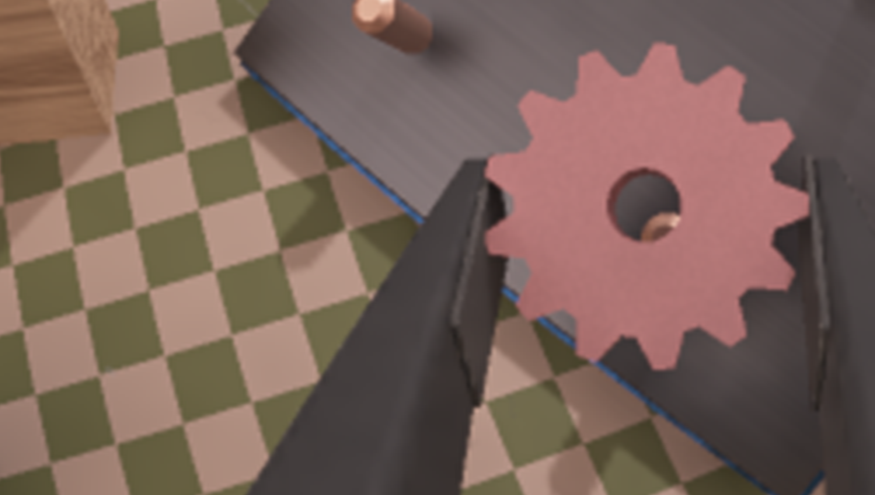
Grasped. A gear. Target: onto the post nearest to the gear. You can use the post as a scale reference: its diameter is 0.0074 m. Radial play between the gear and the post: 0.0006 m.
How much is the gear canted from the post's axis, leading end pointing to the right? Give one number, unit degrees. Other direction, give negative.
-5

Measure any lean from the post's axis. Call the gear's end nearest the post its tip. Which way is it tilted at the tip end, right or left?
left

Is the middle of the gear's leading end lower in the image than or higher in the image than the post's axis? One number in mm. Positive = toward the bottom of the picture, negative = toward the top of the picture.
-3.5

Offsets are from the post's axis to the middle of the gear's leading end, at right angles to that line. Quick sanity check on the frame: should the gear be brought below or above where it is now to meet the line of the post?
Below

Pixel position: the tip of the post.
(665, 239)

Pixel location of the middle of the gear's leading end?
(649, 209)

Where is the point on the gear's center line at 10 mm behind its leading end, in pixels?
(644, 205)

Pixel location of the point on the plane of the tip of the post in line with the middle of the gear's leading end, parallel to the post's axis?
(667, 214)

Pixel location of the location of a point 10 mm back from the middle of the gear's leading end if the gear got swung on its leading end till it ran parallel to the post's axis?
(636, 205)
